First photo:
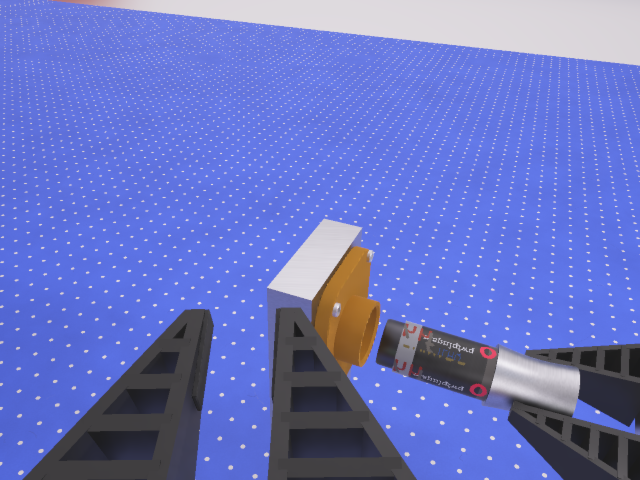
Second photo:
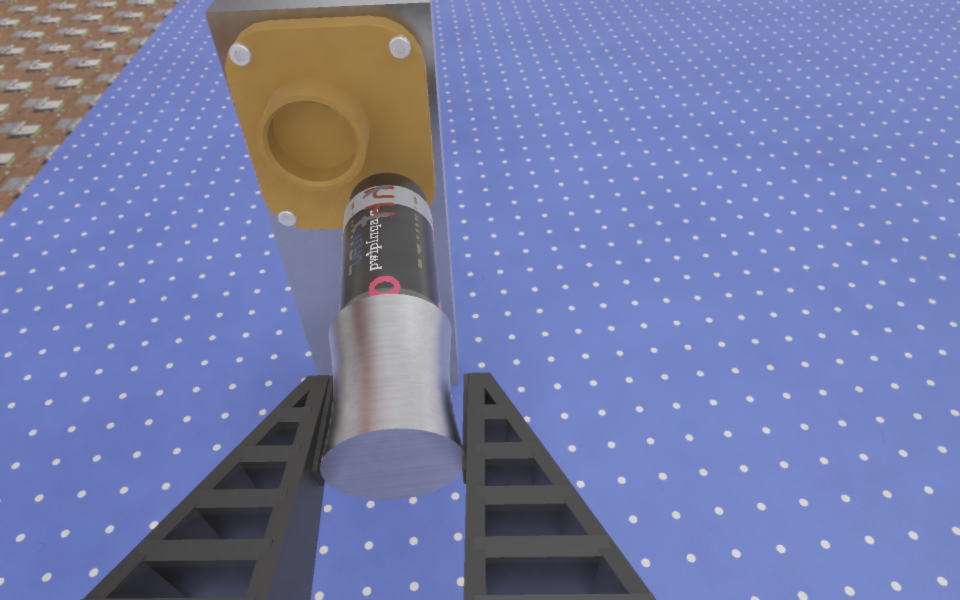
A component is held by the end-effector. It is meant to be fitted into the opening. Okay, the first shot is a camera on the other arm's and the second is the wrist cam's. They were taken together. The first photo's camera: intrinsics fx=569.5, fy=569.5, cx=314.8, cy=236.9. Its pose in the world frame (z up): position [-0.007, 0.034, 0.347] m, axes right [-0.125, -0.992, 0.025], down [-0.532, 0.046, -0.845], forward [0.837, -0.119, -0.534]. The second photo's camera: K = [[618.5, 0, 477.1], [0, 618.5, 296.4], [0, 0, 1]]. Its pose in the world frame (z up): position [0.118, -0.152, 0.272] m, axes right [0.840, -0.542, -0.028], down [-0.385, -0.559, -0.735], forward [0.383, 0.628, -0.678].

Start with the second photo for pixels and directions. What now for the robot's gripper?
Swing the component's rear end 4.9° left and 3.0° towards the camera, pivoting on its leading end. Shift the component 21.3 mm left and 10.6 mm towards the camera. Then push it straight in.
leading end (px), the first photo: [382, 340]
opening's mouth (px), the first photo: [370, 334]
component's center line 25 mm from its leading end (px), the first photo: [439, 358]
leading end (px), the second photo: [388, 202]
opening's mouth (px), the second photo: [312, 145]
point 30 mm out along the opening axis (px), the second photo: [290, 216]
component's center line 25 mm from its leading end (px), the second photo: [389, 268]
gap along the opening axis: 1.2 mm
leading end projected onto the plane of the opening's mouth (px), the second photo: [388, 199]
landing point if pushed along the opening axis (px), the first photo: [379, 339]
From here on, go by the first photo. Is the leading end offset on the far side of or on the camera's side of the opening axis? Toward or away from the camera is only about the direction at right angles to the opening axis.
far side
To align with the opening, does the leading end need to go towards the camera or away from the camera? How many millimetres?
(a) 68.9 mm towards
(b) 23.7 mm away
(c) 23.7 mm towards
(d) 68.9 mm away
c
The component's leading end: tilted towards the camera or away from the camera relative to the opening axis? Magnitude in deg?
5.7° towards
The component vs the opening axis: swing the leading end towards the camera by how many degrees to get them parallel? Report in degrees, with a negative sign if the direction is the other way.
-5.7
